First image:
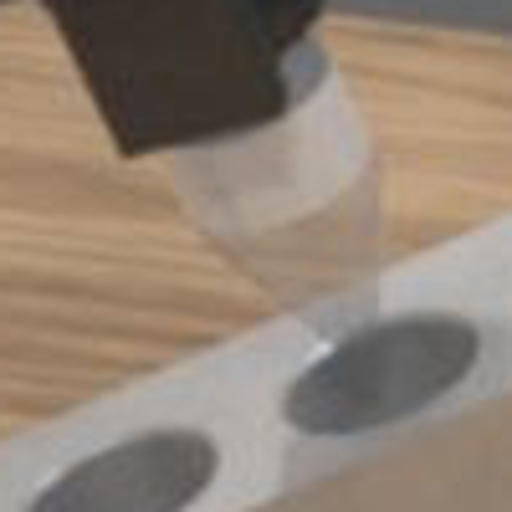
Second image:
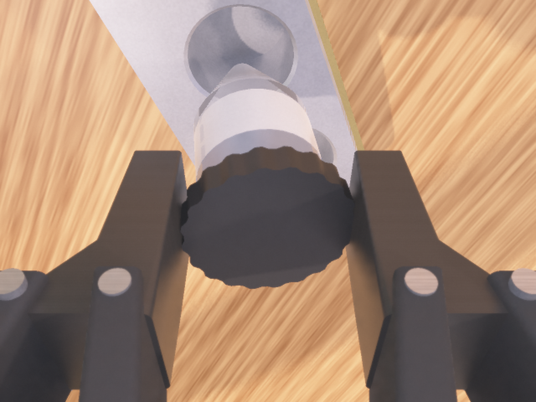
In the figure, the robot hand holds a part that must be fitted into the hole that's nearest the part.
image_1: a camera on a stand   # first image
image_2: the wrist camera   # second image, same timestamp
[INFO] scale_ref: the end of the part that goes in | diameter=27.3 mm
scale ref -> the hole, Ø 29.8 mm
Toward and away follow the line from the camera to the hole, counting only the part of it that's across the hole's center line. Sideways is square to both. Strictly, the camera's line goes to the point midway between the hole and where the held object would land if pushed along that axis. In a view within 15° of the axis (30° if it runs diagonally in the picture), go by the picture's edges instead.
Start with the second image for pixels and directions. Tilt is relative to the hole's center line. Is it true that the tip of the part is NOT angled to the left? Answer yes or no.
no
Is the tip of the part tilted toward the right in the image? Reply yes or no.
no
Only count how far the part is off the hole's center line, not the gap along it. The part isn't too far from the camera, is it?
Yes, it is.
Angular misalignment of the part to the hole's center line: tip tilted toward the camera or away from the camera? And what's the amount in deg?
0 deg
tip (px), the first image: (356, 336)
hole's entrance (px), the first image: (378, 371)
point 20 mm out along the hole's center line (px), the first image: (327, 257)
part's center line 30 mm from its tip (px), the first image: (275, 168)
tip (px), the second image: (241, 74)
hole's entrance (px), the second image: (241, 59)
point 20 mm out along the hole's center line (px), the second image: (242, 99)
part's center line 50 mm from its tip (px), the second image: (264, 202)
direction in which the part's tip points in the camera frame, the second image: [-0.13, -0.69, 0.71]
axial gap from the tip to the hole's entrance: 6.5 mm
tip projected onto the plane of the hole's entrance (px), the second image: (241, 62)
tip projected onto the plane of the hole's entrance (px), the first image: (373, 372)
